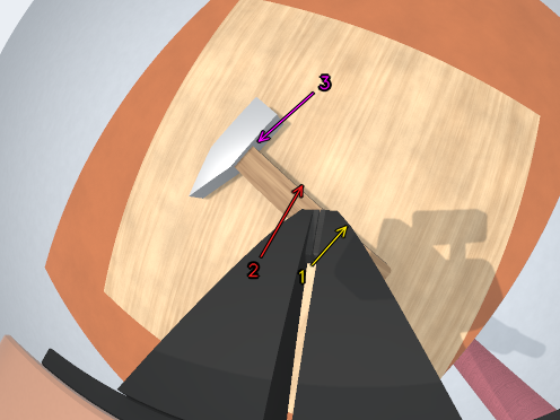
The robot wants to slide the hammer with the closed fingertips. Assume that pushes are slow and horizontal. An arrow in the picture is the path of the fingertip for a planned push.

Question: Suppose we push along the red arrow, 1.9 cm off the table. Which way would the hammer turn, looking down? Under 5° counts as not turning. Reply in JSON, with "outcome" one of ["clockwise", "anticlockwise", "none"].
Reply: {"outcome": "anticlockwise"}

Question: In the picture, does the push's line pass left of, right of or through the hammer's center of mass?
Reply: Right of it

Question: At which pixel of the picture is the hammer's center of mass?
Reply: [244, 151]

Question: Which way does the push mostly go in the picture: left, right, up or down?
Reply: up

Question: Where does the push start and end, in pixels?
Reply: From [261, 256] to [301, 186]
